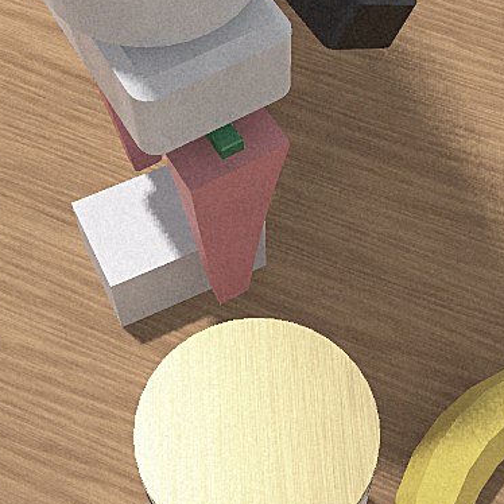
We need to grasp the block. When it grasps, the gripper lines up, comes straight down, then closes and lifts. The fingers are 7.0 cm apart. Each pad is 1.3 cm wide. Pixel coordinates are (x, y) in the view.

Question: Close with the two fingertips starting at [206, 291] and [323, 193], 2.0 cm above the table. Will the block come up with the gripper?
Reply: No
